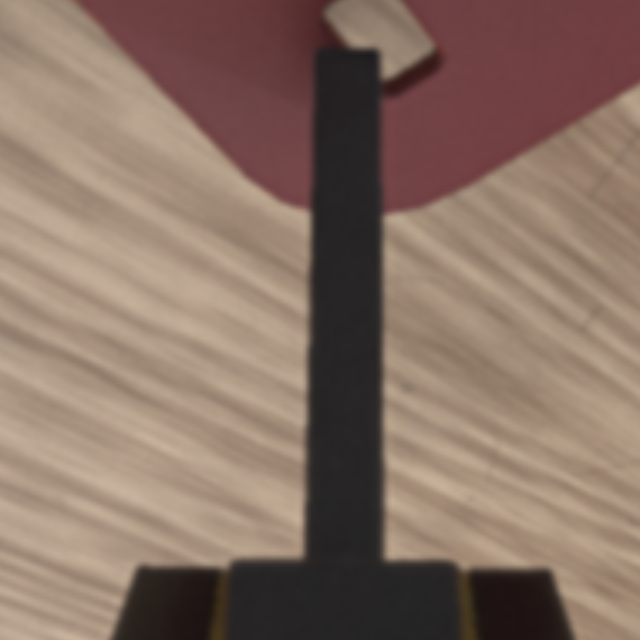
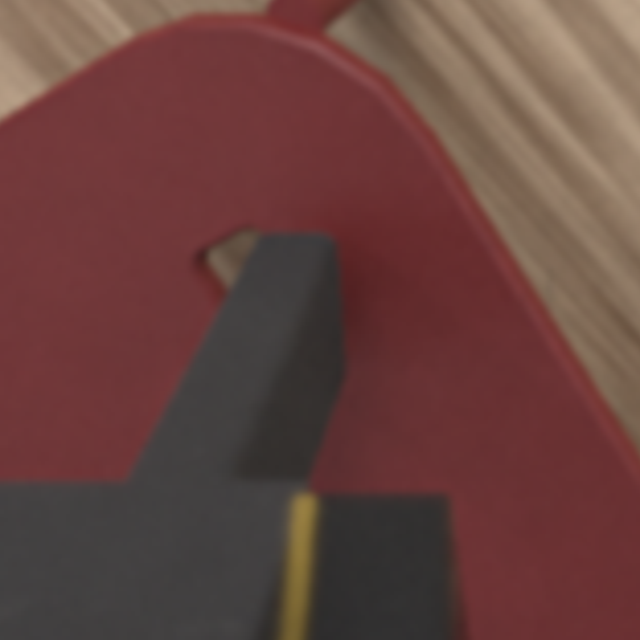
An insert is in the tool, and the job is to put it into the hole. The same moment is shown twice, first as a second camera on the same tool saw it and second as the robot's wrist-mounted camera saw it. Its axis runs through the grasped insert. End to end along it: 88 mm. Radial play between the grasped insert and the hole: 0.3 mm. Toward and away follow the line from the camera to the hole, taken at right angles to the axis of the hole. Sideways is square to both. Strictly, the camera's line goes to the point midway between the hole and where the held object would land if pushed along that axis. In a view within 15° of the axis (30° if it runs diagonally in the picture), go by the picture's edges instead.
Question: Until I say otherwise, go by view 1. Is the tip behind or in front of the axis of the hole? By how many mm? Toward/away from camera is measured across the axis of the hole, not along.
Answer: Behind, 1.2 mm
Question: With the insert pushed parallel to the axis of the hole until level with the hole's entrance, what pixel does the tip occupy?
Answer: (340, 65)
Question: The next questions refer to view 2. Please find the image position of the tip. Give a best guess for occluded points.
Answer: (302, 307)
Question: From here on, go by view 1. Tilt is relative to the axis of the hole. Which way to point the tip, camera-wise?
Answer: Away from the camera.
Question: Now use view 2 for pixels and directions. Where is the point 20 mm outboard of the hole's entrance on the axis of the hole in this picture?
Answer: (181, 415)
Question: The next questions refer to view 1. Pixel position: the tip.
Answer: (347, 86)
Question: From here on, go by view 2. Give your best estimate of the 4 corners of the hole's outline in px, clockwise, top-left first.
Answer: (189, 262), (255, 226), (347, 361), (282, 393)
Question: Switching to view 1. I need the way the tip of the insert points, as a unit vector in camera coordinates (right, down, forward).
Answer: [0.01, -0.85, 0.52]
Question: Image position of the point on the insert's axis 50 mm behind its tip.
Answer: (344, 497)
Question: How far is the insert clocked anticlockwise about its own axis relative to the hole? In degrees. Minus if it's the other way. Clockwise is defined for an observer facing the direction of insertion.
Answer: -31
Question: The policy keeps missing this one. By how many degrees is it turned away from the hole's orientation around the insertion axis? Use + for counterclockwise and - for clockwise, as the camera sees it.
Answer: -31°
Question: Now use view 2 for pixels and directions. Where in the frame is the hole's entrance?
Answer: (268, 312)
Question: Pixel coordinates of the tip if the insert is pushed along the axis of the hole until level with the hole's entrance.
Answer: (316, 290)
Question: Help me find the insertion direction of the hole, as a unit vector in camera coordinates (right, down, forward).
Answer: [0.22, -0.56, 0.80]
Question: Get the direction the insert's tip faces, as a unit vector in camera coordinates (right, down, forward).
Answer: [0.00, -0.46, 0.89]
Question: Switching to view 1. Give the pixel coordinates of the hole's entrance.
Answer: (384, 40)
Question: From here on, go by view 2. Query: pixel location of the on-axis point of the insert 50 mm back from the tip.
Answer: (198, 544)
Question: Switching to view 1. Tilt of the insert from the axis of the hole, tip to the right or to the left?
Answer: Right
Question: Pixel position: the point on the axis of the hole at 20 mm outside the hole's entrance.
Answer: (429, 165)
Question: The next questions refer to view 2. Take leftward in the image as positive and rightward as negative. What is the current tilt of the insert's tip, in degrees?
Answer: 5°
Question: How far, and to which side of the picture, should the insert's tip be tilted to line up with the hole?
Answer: 5° to the right
